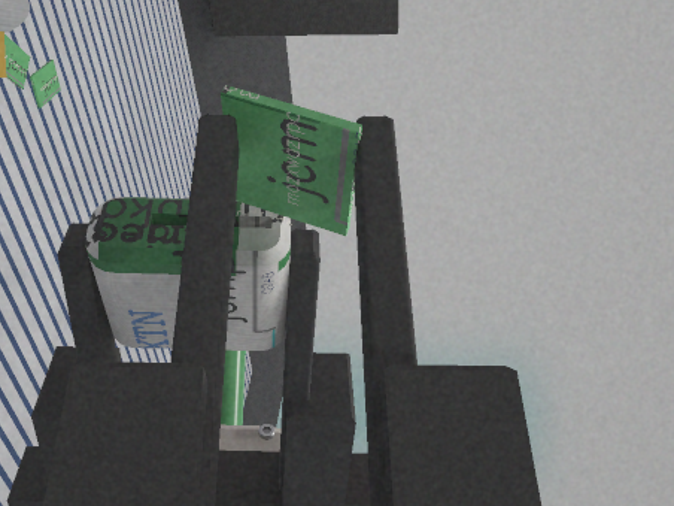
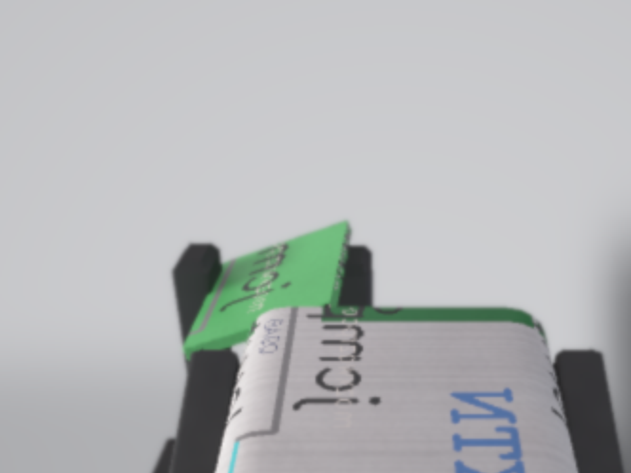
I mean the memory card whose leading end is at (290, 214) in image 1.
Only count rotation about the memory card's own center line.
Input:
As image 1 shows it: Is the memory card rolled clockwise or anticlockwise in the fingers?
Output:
clockwise

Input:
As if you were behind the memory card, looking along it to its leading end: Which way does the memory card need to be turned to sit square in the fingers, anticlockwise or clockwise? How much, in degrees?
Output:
20° anticlockwise

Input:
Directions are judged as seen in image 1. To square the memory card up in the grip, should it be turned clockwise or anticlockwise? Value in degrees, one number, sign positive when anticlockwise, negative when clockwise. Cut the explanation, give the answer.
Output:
20
